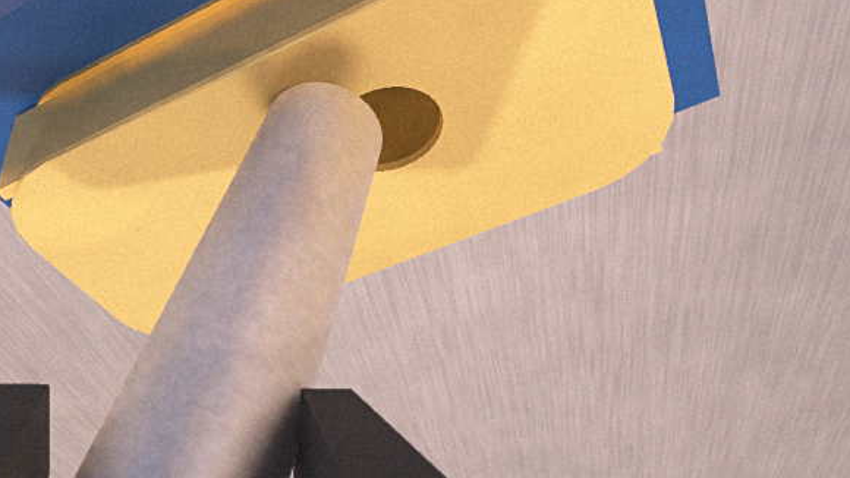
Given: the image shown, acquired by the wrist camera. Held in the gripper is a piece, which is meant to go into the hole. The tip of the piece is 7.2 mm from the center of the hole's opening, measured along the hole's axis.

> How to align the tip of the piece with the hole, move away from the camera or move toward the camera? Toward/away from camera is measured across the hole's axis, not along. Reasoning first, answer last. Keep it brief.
Leading end at [323, 133], hole at [386, 131]
Gap along the axis ≈ 7.2 mm
Pushed straight in, it lands at [316, 106]
Its miss has a component of 42.2 px toward the camera
Scale that way ≈ 4.08 px/mm
Offset = 42.2 / 4.08 = 10.3 mm
=> Away
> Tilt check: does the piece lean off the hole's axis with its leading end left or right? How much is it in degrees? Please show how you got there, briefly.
Leading end at [323, 133]
50 mm back along its center line: [228, 370]
If it were straight, that would be at [389, 416]
The difference has a component of 138.0 px left
At about 8.48 px/mm, that's 138.0 / 8.48 = 16.3 mm
Its tail end leans asin(16.3 / 50) = 19° that way, so its leading end points right
=> Right, 19 degrees
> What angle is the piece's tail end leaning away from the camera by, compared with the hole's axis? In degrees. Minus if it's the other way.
-13
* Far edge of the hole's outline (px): [395, 169]
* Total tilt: 23 degrees
